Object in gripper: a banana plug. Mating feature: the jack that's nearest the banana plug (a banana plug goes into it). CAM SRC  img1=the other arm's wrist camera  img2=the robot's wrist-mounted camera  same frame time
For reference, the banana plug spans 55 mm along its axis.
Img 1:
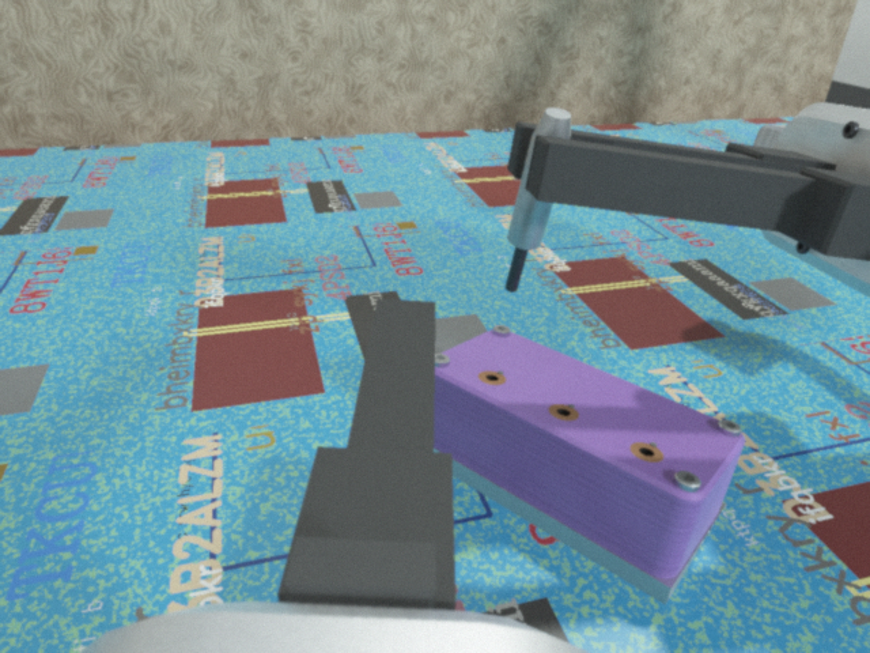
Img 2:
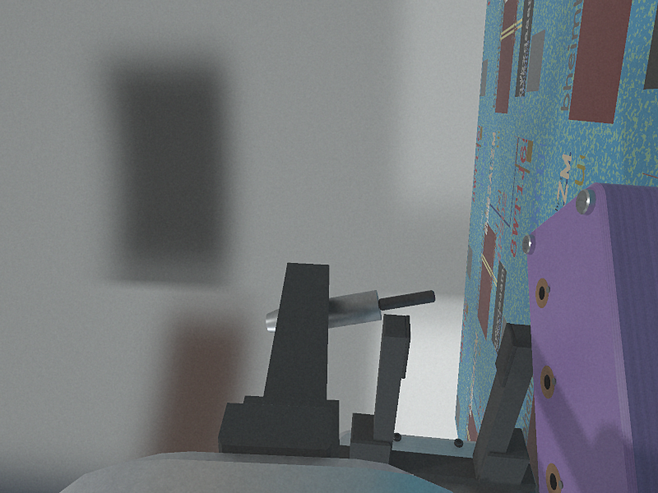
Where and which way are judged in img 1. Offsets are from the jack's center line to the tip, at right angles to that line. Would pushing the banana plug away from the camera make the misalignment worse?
No
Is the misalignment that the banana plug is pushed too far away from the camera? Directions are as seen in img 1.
No
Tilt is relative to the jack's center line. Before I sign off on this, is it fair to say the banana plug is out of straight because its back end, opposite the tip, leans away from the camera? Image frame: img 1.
No
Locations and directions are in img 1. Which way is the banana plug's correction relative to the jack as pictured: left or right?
Left
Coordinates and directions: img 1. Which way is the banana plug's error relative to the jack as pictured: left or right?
Right
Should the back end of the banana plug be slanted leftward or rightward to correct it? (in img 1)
It should be slanted leftward.
